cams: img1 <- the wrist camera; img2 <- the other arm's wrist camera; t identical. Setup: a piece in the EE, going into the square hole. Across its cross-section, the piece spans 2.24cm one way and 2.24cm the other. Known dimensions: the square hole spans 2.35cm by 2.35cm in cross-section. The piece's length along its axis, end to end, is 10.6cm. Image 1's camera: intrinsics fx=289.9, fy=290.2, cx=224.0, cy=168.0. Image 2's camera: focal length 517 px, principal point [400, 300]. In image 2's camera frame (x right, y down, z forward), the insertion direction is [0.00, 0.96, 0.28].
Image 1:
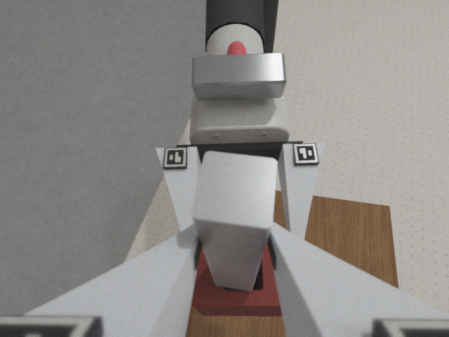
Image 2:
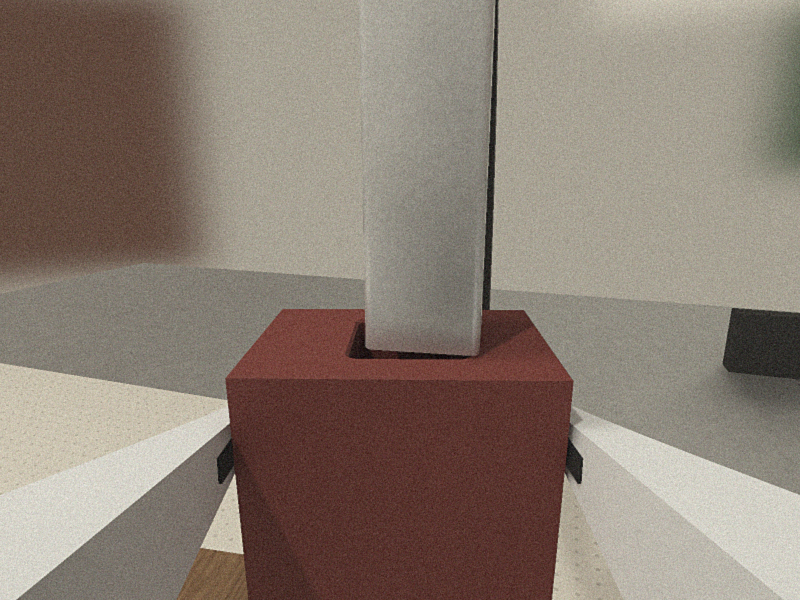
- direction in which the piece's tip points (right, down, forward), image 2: [0.00, 0.96, 0.28]
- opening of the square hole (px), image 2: [408, 336]
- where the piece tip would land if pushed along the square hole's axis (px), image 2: [427, 336]
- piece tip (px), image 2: [427, 333]
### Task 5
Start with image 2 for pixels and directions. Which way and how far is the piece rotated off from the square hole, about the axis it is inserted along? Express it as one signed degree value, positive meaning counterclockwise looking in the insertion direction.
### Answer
-8°
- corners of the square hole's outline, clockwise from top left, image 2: [359, 319], [458, 320], [469, 358], [347, 357]
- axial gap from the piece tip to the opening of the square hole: 0.8 mm
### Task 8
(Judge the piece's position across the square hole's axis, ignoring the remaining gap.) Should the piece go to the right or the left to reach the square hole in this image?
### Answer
The left
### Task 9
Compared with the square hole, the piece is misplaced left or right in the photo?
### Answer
Right
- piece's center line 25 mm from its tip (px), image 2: [429, 215]
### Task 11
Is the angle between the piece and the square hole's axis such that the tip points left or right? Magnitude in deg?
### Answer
0 degrees
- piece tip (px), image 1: [235, 268]
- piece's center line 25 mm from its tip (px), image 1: [235, 258]
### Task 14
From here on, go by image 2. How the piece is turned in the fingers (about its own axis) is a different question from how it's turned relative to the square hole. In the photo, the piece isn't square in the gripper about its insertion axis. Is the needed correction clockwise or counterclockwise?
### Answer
Counterclockwise
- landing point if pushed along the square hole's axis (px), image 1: [235, 268]
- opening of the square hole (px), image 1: [242, 268]
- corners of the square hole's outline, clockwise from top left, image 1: [223, 249], [261, 249], [263, 289], [222, 289]
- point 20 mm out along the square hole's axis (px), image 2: [408, 244]
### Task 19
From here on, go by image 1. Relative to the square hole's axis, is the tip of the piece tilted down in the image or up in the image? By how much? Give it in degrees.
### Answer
0 degrees
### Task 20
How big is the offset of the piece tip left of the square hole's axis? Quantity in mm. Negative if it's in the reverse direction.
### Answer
4.1
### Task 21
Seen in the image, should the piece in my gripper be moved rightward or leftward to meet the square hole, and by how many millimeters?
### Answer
Rightward, 4.1 mm
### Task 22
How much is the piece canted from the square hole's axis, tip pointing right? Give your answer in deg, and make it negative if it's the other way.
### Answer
0
